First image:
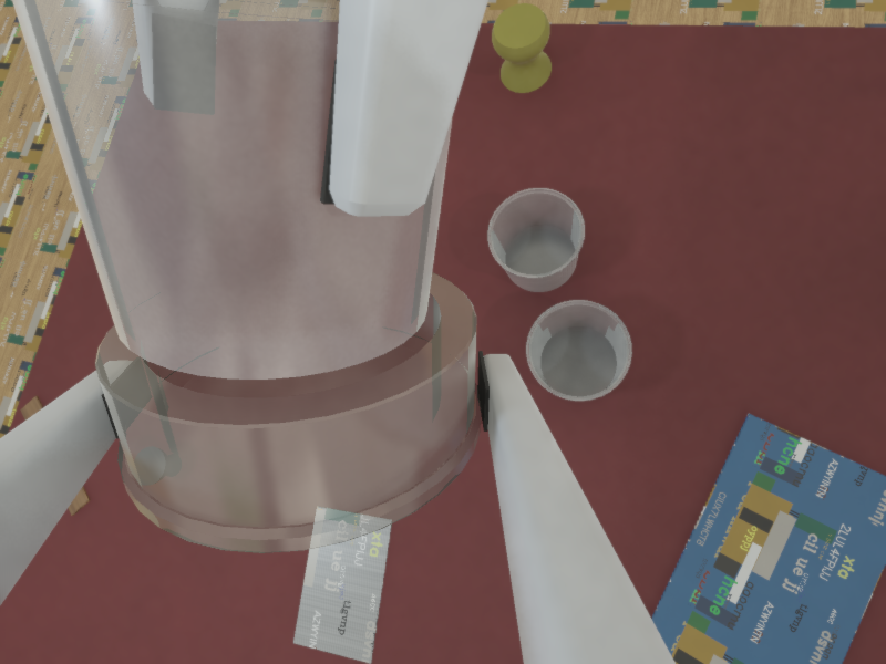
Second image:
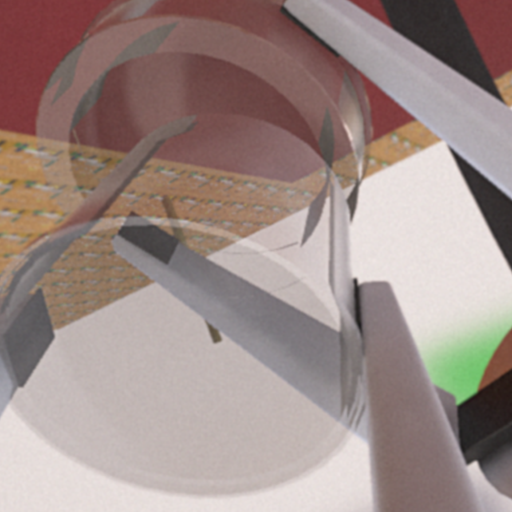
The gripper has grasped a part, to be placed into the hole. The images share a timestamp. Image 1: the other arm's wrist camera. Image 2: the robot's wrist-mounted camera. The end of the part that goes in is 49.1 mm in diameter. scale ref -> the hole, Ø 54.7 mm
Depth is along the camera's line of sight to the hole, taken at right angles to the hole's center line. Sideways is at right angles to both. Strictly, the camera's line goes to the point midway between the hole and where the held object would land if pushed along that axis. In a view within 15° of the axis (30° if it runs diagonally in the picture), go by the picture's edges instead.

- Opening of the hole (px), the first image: (298, 316)
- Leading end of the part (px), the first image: (281, 302)
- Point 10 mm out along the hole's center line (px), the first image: (291, 267)
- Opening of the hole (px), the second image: (198, 177)
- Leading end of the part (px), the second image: (232, 224)
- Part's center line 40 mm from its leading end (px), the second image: (184, 357)
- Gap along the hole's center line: 7.8 mm
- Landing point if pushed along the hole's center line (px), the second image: (239, 204)
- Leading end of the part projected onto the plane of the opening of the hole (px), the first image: (287, 342)

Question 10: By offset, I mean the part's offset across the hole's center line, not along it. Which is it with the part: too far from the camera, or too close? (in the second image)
Too far from the camera, 2.1 mm.

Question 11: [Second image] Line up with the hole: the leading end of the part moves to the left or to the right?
Left

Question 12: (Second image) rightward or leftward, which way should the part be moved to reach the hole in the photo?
leftward

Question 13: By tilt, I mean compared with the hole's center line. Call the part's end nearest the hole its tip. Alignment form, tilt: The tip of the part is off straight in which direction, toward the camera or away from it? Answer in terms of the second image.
The tip is off straight by 4° away from the camera.

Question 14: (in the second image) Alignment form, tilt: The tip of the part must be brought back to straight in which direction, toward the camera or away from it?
The tip must be brought back 4° toward the camera.
